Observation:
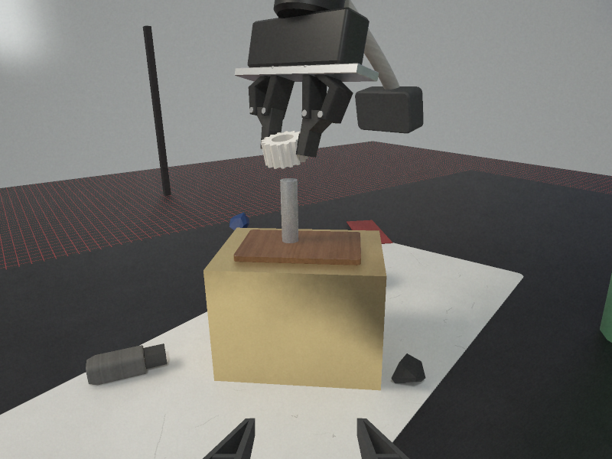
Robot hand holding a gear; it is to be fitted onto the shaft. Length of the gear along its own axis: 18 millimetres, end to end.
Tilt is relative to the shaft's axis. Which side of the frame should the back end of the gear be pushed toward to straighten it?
Right
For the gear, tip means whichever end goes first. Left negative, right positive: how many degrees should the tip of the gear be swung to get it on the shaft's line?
-8°
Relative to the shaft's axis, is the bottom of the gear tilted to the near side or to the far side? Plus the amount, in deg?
far side, 9°
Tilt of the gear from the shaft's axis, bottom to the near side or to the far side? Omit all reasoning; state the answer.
far side
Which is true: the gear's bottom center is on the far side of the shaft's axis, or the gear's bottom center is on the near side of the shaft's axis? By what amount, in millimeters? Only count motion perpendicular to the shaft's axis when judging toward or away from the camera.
Hard to tell from this view: probably between 12.0 mm to the near side and 3.0 mm to the far side. A closer look or another angle would help.
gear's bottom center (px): [286, 160]
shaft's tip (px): [288, 180]
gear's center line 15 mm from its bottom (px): [283, 141]
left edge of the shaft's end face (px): [280, 180]
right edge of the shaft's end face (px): [297, 179]
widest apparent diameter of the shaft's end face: 17 px
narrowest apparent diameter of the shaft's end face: 4 px
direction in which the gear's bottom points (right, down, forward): [0.15, 0.86, 0.48]
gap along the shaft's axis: 14.8 mm
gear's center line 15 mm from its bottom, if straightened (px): [286, 140]
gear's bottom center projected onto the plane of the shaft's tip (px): [287, 179]
